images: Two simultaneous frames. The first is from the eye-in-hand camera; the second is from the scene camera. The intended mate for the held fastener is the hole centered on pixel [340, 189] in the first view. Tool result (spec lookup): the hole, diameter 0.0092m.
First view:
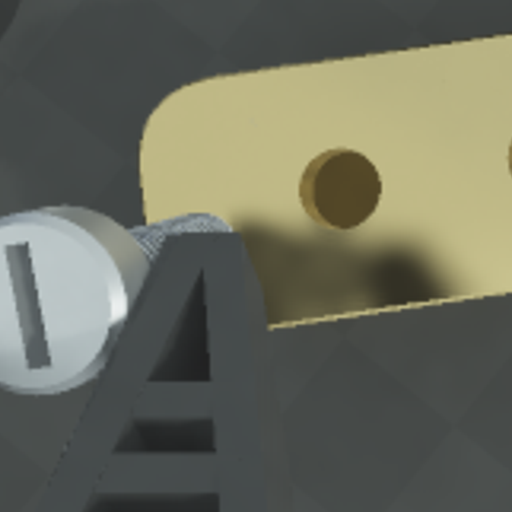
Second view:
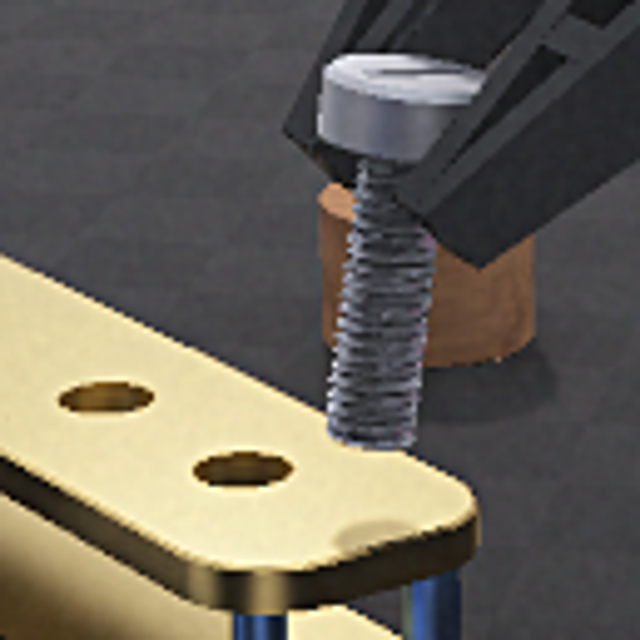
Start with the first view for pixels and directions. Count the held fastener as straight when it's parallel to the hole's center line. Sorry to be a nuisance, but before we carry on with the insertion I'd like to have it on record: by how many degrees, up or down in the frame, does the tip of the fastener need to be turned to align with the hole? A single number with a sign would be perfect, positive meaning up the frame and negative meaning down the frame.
-8°
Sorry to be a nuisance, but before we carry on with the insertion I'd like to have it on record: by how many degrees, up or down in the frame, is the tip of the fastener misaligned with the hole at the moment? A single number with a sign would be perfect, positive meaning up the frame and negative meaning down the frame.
+8°
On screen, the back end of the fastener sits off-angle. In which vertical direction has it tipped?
Down
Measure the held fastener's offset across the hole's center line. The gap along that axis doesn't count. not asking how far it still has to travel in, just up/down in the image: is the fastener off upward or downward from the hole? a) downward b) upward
a
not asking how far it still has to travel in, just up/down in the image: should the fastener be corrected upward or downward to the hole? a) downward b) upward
b
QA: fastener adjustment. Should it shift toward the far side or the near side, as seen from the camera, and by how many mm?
Near side, 12.2 mm
